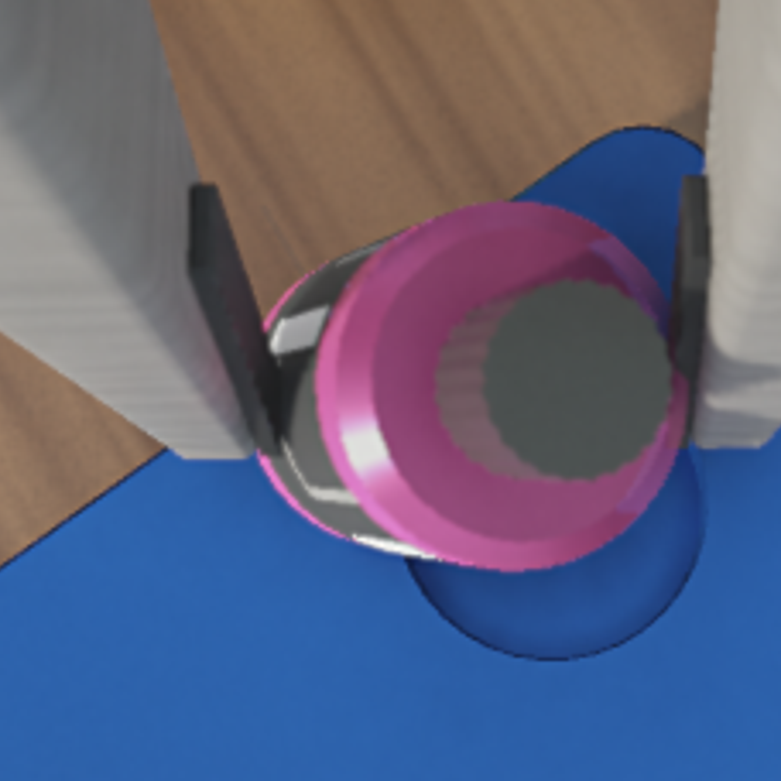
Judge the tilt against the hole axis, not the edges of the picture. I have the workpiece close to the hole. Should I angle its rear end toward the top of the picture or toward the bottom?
Top

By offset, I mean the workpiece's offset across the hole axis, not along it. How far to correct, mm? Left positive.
-13.9 mm

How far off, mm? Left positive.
13.9 mm

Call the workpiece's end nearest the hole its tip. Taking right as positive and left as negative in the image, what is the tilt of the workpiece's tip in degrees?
-17.4°

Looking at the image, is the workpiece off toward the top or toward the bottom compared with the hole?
It's off toward the top of the image.
